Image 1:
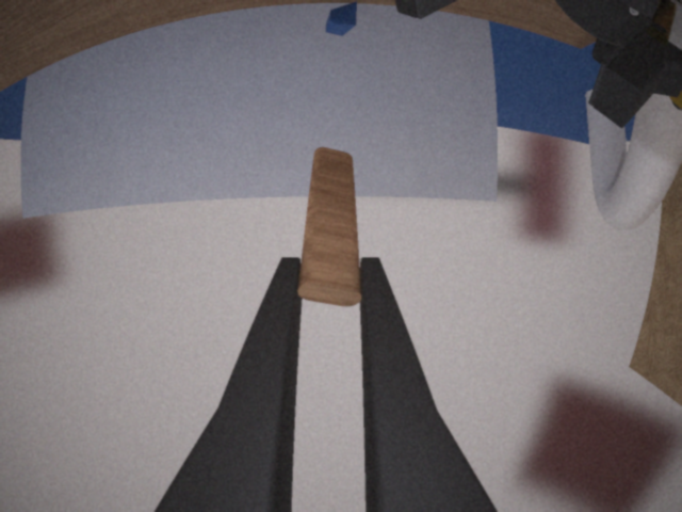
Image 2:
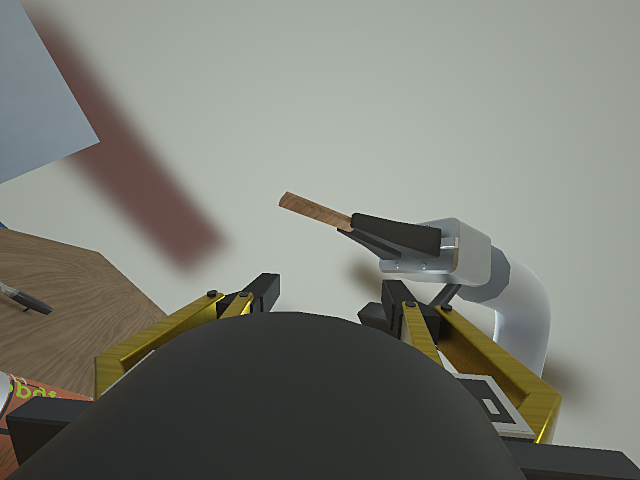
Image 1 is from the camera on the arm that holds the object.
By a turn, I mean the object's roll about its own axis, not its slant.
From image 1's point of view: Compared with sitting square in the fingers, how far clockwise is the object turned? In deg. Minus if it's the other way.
16
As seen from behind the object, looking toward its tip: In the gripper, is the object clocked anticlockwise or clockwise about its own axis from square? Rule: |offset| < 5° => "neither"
clockwise
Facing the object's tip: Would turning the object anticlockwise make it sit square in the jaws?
no
